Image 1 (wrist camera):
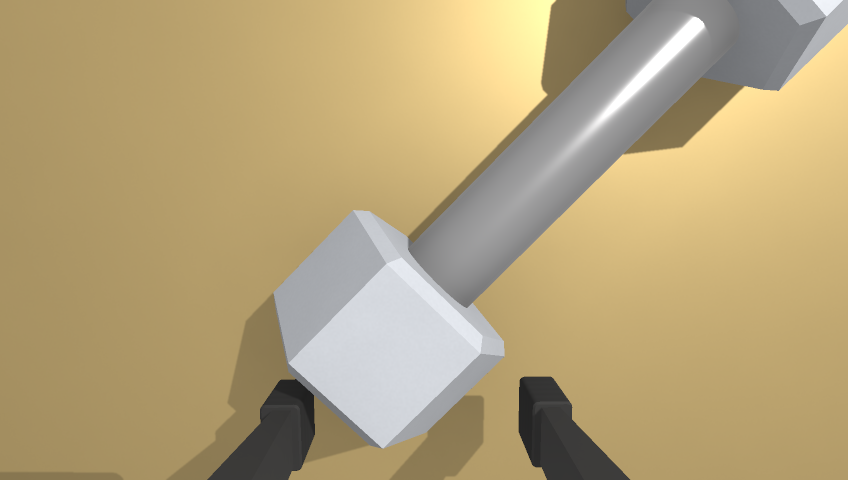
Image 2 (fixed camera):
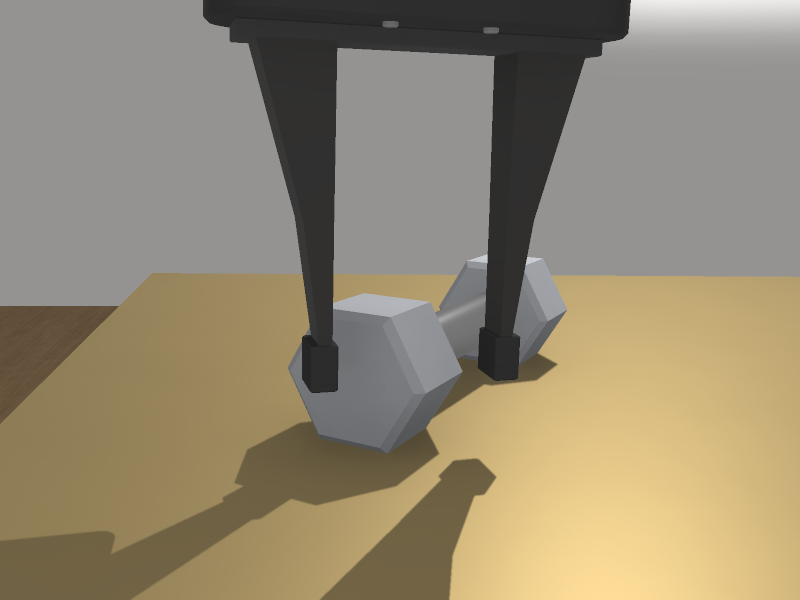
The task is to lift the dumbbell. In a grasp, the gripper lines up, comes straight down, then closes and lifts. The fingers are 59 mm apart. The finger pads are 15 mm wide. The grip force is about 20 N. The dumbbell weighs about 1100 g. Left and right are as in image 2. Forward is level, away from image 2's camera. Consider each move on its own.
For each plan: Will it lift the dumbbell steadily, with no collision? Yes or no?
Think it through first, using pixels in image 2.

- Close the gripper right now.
Open fingertips: (333, 384) and (485, 374)
Their height above the table: 29 mm
Way in: clear.
The fingers overlap it by 24 mm from their tips.
They meet a corner or a slope.
That's too steep for friction to hold.
Answer: No

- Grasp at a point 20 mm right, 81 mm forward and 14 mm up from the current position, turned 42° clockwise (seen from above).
Open fingertips: (395, 293) and (514, 307)
Their height above the table: 43 mm
Way in: clear.
Between the pads: nothing. They close 4 mm short of it.
Answer: No
